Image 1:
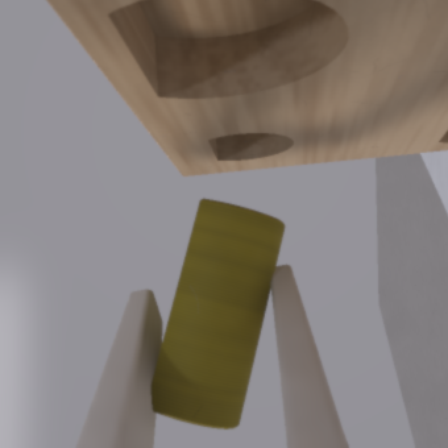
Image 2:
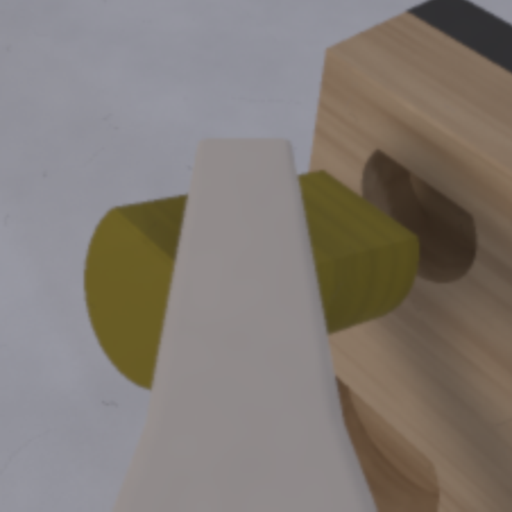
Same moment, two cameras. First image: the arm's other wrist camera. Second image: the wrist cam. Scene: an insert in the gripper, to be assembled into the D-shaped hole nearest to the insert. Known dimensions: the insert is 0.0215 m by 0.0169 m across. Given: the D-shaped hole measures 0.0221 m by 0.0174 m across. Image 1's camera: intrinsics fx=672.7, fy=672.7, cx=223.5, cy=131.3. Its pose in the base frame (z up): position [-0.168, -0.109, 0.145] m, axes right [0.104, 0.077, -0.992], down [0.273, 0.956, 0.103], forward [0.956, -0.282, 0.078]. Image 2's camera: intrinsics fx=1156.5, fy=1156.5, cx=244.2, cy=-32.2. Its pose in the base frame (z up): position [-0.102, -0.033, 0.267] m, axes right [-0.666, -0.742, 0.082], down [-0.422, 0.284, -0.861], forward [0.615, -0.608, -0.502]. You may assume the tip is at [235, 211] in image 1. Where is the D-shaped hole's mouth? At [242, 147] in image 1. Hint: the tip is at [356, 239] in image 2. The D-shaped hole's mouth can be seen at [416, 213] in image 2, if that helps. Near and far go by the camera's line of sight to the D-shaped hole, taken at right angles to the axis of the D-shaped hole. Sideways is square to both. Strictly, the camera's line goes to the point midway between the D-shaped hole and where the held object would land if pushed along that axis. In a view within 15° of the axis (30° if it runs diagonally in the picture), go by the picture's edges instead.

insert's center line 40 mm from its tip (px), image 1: [185, 410]
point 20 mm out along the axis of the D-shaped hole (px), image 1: [250, 241]
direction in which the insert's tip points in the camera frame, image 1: [0.25, -0.94, 0.23]
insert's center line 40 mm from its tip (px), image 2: [143, 294]
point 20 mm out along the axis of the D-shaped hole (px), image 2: [321, 273]
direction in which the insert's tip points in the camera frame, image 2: [0.68, 0.02, 0.73]
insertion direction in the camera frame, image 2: [0.74, -0.28, 0.61]
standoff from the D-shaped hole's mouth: 13.5 mm
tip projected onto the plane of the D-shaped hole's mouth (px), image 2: [419, 200]
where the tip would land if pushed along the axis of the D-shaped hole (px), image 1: [230, 149]
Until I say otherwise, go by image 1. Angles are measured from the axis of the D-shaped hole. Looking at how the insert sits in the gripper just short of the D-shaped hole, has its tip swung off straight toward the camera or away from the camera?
Its tip has swung 2° toward the camera.
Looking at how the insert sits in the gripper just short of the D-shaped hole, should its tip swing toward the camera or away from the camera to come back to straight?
Its tip should swing 2° away from the camera.
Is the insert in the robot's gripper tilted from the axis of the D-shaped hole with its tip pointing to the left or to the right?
right
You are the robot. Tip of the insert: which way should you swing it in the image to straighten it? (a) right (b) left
b
